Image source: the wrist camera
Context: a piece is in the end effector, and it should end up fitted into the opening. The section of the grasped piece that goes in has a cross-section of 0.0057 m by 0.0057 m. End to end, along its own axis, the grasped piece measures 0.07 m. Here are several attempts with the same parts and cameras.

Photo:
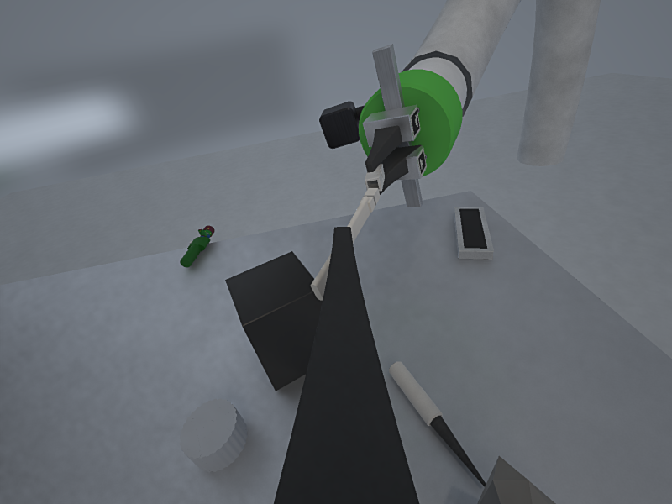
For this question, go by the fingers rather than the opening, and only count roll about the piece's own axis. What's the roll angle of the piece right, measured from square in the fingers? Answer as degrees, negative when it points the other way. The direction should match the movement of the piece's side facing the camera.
-15

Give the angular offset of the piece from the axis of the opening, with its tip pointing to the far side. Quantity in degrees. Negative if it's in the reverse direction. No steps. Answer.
-14

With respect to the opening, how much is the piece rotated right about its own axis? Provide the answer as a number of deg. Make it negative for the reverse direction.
+1

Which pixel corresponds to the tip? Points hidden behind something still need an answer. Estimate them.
(374, 192)

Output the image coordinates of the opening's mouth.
(373, 185)

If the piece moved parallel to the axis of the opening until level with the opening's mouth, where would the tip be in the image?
(377, 181)

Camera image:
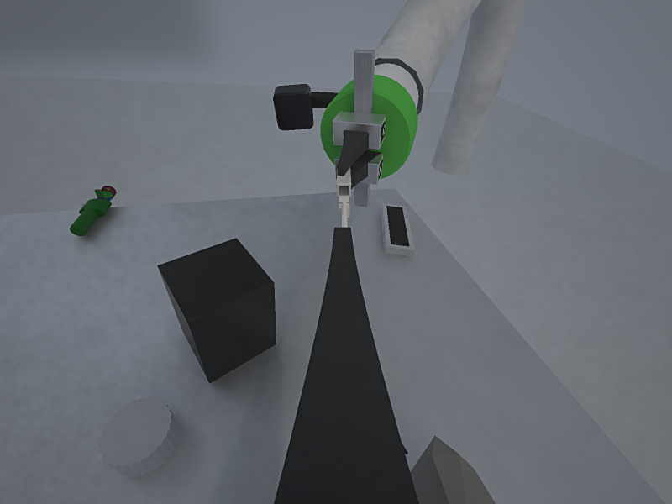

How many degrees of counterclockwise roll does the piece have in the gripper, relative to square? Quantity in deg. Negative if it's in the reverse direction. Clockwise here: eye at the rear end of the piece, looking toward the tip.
0

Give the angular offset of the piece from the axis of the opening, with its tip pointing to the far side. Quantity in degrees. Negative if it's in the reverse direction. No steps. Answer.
0

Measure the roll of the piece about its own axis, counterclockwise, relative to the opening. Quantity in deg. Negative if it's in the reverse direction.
0

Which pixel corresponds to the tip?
(344, 200)

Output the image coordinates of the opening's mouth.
(343, 190)

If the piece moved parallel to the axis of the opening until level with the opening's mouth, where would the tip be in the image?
(343, 190)

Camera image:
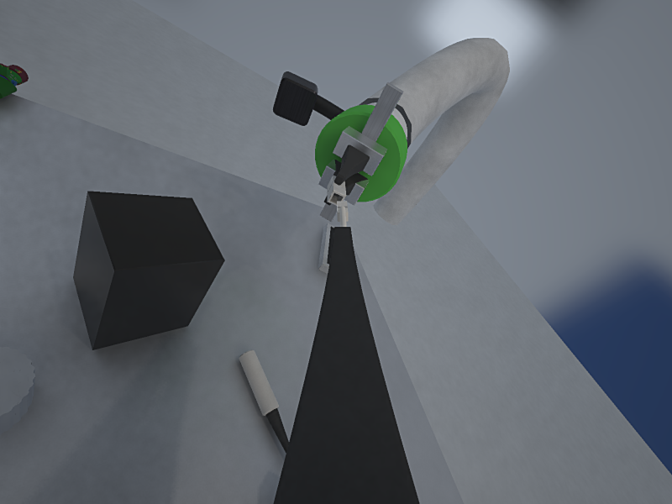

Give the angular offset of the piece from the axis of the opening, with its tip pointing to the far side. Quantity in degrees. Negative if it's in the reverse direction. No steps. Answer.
0

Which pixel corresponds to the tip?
(341, 205)

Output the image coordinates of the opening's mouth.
(336, 198)

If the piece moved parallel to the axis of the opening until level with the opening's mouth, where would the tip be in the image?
(341, 197)

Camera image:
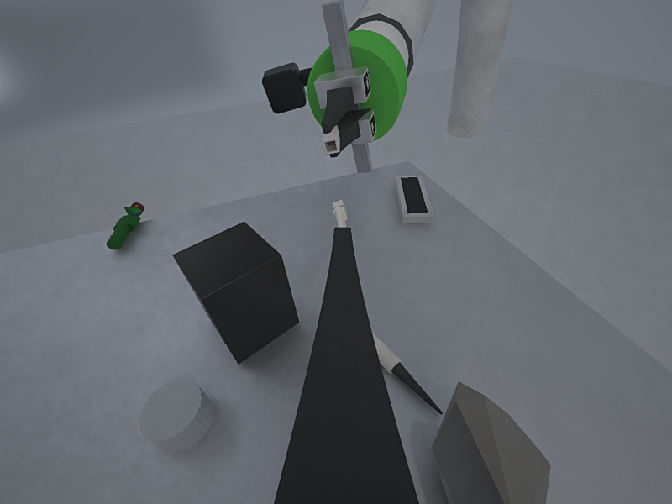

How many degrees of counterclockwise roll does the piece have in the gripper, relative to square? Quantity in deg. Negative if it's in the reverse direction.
+19

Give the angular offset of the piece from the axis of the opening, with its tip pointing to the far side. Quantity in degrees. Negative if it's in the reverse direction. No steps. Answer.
+3

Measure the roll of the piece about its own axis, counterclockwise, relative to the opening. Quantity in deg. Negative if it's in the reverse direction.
+9

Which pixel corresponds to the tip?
(338, 205)

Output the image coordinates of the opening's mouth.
(331, 146)

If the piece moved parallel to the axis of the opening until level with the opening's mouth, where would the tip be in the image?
(339, 185)

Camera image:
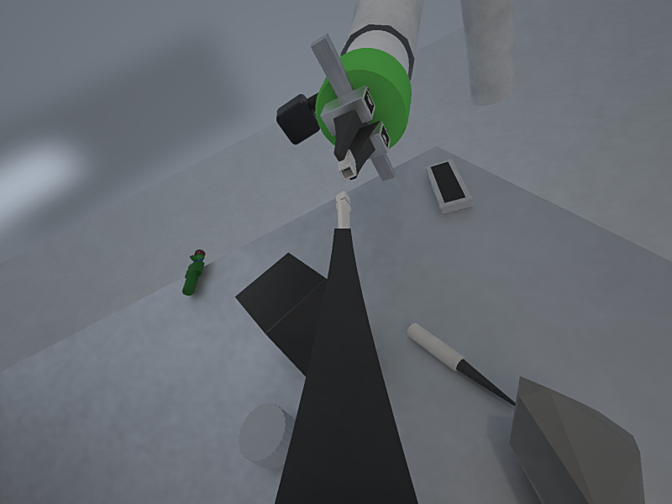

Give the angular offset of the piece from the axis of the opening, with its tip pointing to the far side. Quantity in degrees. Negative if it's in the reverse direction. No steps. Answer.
-2

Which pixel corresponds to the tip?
(342, 196)

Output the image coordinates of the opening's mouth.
(347, 172)

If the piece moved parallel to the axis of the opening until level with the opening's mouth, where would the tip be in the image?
(342, 176)

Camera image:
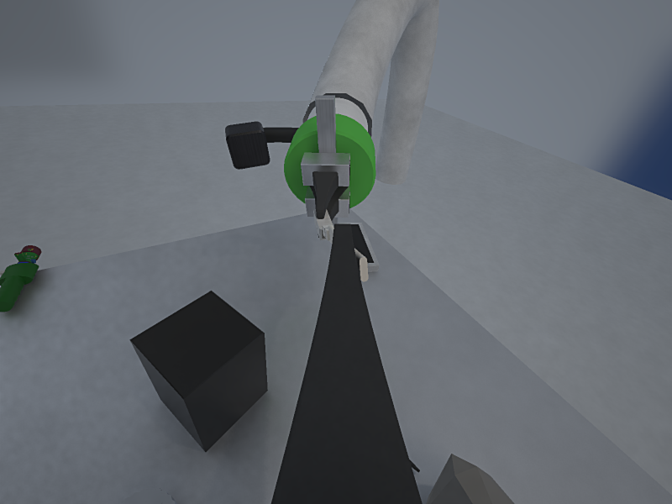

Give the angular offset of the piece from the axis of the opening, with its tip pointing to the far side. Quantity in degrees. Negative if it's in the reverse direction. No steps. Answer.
+20

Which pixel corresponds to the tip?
(327, 229)

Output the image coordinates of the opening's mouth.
(327, 234)

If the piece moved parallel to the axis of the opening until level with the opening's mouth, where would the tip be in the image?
(326, 228)

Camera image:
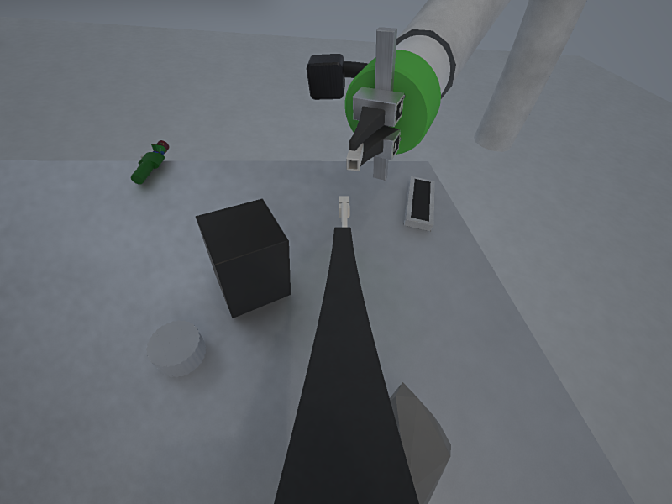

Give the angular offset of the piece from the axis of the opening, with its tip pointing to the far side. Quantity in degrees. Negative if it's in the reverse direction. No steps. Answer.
+8

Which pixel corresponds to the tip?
(344, 200)

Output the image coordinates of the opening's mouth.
(352, 164)

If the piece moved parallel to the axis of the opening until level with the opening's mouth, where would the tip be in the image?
(353, 163)

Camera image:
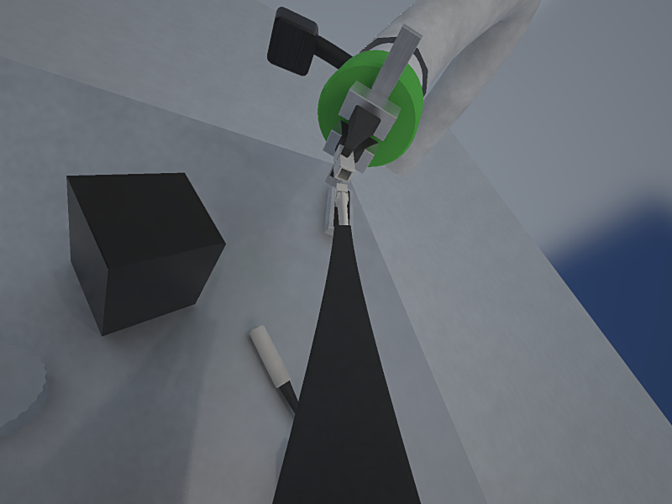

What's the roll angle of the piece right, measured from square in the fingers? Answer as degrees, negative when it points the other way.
+12

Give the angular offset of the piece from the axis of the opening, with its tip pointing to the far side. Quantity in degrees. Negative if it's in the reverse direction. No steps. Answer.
0

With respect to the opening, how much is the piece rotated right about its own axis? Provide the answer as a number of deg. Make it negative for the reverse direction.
-13

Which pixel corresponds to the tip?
(340, 187)

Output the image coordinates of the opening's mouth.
(344, 174)

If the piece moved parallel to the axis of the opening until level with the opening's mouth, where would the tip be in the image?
(340, 185)
